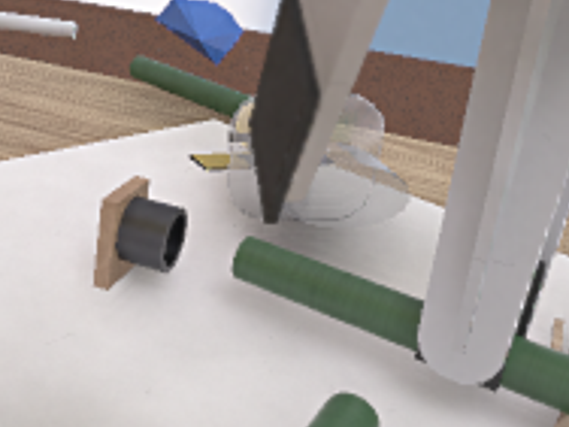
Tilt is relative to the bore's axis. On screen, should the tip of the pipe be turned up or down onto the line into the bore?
down
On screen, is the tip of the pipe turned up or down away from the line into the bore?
up
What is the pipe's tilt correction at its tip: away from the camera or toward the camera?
The tip needs 11° toward the camera.
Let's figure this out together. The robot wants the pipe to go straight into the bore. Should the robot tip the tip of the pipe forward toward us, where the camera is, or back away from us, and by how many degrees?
Forward toward us, 11 degrees.
